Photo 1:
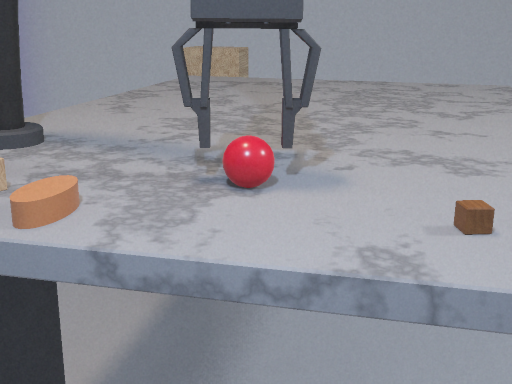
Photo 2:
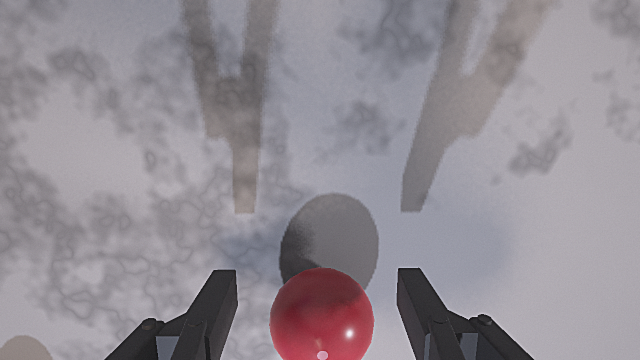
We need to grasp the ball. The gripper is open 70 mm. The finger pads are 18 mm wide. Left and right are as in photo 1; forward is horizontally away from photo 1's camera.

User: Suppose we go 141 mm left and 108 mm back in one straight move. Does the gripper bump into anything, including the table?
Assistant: Yes.
